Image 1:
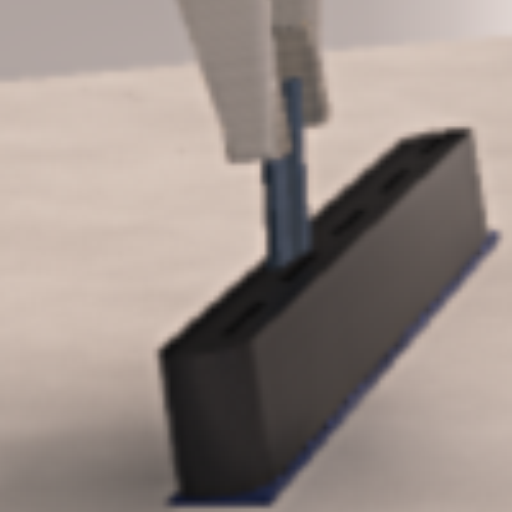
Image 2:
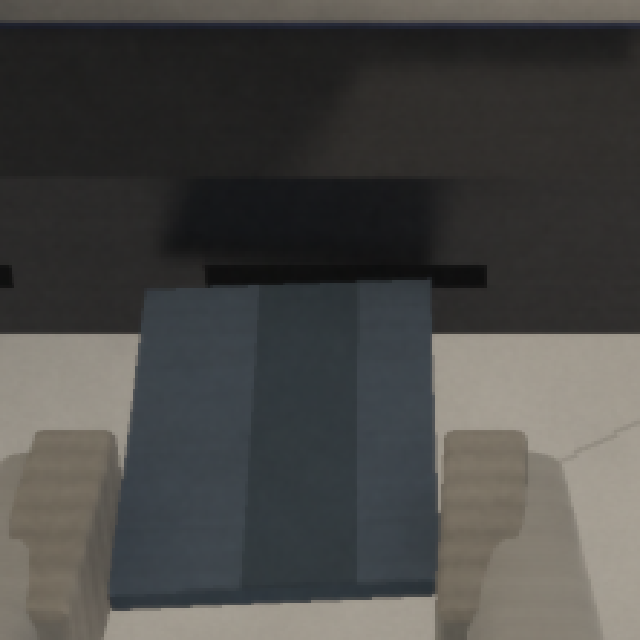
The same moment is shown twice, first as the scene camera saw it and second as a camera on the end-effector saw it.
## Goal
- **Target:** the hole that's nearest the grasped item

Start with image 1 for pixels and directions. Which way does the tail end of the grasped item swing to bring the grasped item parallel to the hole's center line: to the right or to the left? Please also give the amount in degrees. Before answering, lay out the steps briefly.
Leading end at (289, 258)
10 mm back along its center line: (286, 204)
If it were straight, that would be at (281, 205)
The difference has a component of 5.0 px to the right
At about 5.47 px/mm, that's 5.0 / 5.47 = 0.9 mm
Its tail end leans asin(0.9 / 10) = 5° that way, so its leading end points to the left
Answer: Left, 5°
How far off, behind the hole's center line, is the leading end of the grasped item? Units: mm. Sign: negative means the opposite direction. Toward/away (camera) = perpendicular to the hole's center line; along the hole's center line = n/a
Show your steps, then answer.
Image 1: leading end at (289, 258), hole at (299, 267)
Image 2: leading end at (289, 291), hole at (345, 276)
Let g be the gap along the axis, d the offset away from image 1's camera, and s the offset to the right in image 1
s ≈ -1.6 mm
In image 1 it looks 1.8 mm out along the axis: 0.98 g + 0.18 d = 1.8
In image 2 it looks -4.6 mm across the axis (right is positive): 0.92 d + 0.4 s = -4.6
Solving: g = 2.6 mm, d = -4.3 mm
Answer: -4.3
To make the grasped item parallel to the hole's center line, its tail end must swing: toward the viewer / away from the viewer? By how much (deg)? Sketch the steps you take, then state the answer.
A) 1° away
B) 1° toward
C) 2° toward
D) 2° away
If it were straight, the grasped item would be seen about 80° from end-on
It's seen about 82° from end-on
Its tail end leans 82 - 80 = 2° away from the viewer, so its leading end points toward the viewer
Answer: C
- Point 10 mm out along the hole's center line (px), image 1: (291, 213)
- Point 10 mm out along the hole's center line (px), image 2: (336, 352)
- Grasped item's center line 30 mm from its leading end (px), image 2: (276, 573)
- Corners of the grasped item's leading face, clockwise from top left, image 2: (146, 288), (430, 277), (430, 295), (148, 306)
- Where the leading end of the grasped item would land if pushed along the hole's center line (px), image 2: (292, 273)
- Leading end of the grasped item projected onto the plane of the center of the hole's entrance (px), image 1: (291, 272)
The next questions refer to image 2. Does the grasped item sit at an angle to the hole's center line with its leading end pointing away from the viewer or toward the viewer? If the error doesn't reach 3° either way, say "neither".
Toward
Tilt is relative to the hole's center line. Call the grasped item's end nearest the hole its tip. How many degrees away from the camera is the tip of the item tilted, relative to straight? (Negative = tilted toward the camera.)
-4°
